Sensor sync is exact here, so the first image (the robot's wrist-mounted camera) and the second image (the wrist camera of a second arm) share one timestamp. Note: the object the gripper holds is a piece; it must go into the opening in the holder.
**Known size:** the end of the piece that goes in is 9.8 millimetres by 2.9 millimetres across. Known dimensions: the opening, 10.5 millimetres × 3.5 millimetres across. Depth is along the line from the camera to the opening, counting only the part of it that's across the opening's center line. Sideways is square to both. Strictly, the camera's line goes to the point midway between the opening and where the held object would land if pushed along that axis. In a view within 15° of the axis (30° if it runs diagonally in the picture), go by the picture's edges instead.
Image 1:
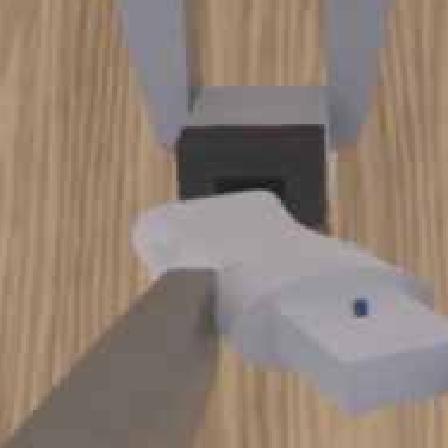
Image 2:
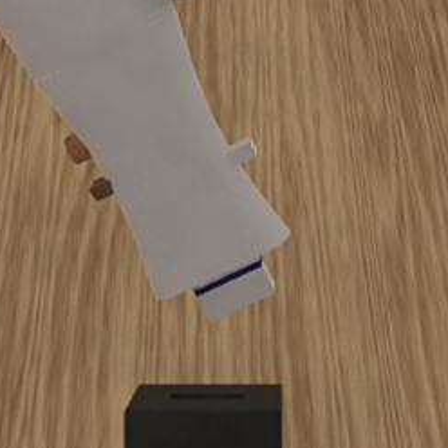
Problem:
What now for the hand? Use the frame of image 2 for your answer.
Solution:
Tilt the piece's rear end 27° to the right and 10° further from the camera, pivoting on its leading end. Move the piece 5 mm to the left and 2 mm further from the camera. Then slide it straight in.

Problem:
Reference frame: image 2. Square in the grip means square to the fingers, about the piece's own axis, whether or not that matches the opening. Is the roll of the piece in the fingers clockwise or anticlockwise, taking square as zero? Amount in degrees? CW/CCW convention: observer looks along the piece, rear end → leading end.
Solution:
Anticlockwise, 3°
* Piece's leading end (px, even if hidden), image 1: [196, 217]
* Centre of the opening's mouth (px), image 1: [249, 189]
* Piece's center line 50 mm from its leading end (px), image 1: [329, 314]
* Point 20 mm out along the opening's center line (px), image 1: [229, 252]
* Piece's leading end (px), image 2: [243, 303]
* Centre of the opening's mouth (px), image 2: [206, 395]
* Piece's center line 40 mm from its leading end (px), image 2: [100, 39]
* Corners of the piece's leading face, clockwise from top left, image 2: [213, 314], [274, 286], [274, 293], [212, 322]
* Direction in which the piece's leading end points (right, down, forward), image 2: [0.44, 0.86, 0.27]
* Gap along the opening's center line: 13 mm
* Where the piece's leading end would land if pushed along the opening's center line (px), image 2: [244, 399]
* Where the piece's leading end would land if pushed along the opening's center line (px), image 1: [212, 177]

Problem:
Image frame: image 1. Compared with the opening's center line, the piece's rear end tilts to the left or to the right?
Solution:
Right

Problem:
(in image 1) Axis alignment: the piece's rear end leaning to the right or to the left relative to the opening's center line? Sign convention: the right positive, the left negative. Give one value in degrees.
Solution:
+20
